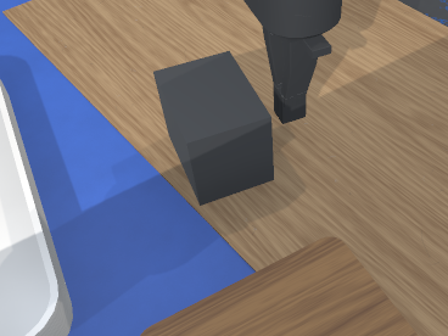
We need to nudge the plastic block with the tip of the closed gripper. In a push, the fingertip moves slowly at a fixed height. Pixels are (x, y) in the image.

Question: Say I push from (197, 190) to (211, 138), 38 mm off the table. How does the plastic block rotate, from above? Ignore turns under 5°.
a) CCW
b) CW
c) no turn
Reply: c
